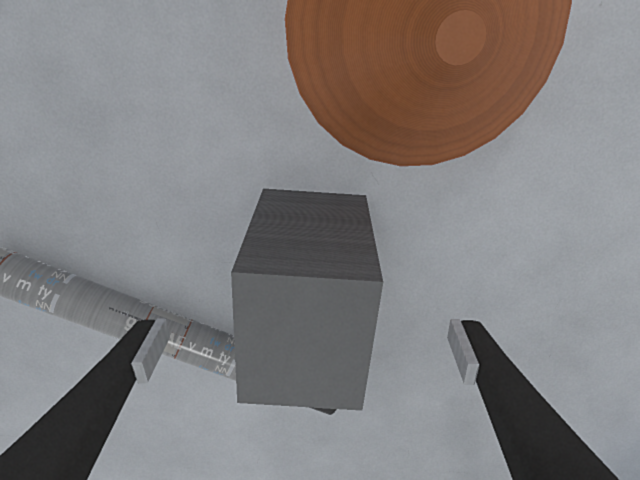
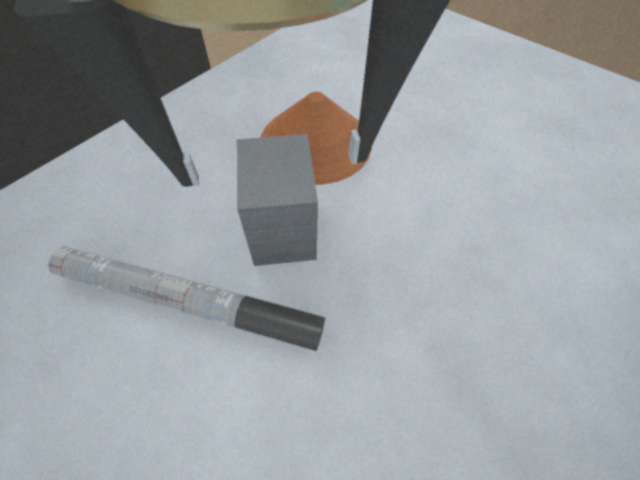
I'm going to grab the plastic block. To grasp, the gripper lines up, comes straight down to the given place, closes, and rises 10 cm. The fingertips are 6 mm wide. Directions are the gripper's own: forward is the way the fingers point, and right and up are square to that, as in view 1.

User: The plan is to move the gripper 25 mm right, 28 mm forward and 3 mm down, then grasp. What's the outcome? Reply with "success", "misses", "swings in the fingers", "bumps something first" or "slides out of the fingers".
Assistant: bumps something first
